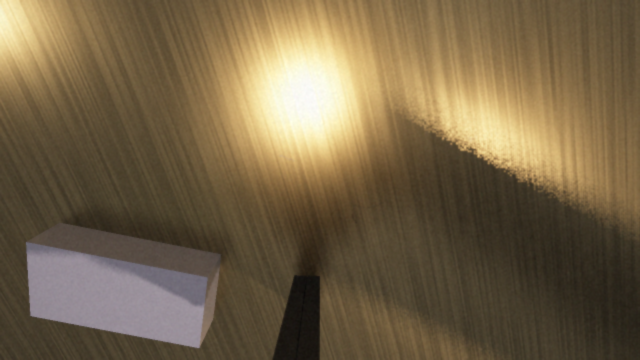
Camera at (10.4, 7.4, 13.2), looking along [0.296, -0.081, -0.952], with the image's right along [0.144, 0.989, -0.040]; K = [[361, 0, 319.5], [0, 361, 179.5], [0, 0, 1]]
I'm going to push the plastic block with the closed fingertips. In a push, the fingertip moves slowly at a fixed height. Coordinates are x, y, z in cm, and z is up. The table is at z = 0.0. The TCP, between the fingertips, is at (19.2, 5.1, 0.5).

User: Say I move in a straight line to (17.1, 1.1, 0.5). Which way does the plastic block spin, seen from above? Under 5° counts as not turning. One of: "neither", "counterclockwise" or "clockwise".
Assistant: counterclockwise

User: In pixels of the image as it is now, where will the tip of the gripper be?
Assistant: (203, 260)
